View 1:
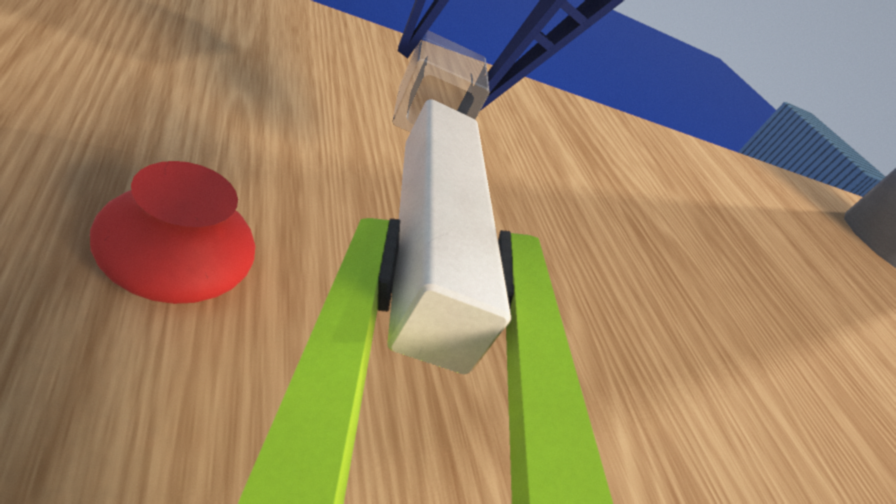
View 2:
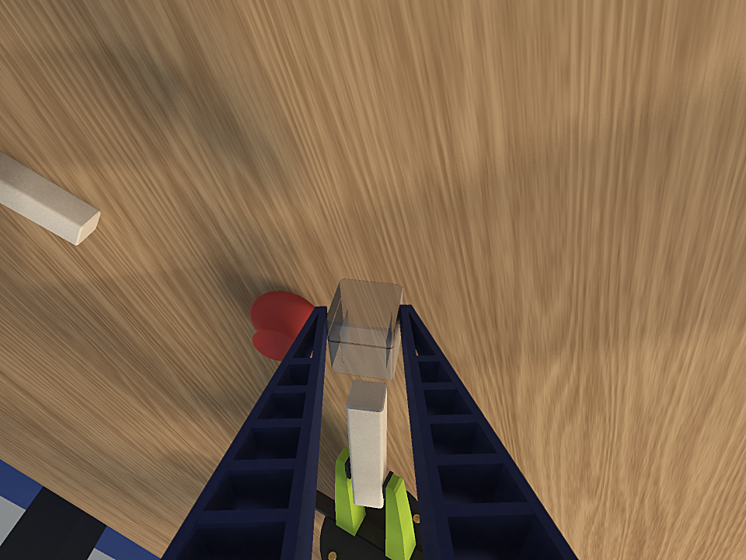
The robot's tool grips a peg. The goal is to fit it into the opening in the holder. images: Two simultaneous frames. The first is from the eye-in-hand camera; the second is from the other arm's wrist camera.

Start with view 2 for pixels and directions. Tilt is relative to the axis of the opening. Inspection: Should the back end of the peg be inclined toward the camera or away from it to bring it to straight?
The back end should be inclined 4° away from the camera.

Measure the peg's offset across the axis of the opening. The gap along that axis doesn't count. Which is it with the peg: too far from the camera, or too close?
Too close to the camera, 2.7 mm.

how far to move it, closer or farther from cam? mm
farther, 2.7 mm

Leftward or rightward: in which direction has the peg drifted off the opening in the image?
Leftward

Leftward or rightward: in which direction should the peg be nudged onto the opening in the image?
Rightward
